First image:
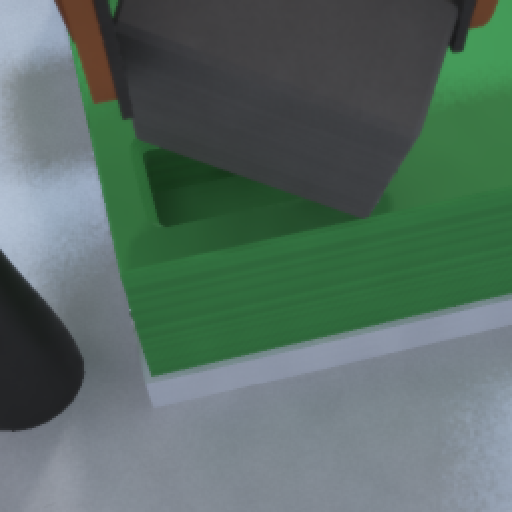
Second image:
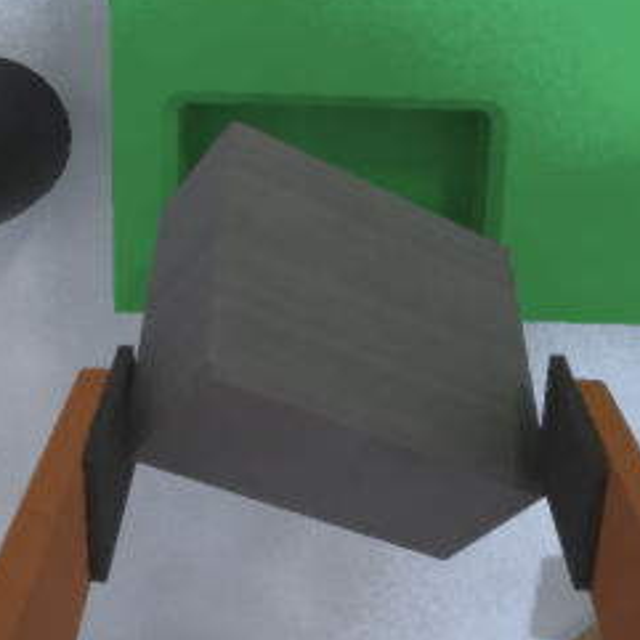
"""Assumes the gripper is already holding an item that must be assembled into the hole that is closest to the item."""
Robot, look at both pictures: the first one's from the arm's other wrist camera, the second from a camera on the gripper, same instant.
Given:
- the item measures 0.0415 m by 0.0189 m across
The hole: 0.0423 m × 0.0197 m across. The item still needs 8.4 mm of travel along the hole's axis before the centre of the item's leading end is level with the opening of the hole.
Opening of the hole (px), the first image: [263, 156]
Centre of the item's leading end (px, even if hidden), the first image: [268, 129]
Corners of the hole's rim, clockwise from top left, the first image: [139, 143], [358, 98], [391, 170], [158, 220]
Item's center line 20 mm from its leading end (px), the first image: [279, 70]
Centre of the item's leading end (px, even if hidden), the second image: [338, 226]
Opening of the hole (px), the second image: [333, 181]
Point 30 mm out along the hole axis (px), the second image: [339, 266]
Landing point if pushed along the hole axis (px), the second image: [337, 205]
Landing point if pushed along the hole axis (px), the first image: [270, 168]
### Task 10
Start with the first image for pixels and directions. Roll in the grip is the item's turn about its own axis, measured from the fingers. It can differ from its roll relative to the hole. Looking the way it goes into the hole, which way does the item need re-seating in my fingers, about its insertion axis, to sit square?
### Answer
Counterclockwise
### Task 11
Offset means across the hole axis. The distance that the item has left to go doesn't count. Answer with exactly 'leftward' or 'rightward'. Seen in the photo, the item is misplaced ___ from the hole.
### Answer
rightward
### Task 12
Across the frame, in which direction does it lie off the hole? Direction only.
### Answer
right
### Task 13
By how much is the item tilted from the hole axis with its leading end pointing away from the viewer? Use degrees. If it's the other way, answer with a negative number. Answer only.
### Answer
28
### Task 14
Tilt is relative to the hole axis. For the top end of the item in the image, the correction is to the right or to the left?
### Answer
left
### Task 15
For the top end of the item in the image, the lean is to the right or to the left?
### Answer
right
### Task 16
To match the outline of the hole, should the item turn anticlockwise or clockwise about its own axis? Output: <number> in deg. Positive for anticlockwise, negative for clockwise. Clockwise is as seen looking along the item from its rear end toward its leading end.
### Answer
31
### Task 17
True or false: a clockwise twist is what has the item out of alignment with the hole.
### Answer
True
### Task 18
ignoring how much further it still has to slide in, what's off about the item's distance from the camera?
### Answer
it's too close
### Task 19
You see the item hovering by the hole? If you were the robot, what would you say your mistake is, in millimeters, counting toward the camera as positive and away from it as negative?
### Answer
+3 mm
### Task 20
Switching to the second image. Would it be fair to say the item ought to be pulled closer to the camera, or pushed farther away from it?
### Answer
pulled
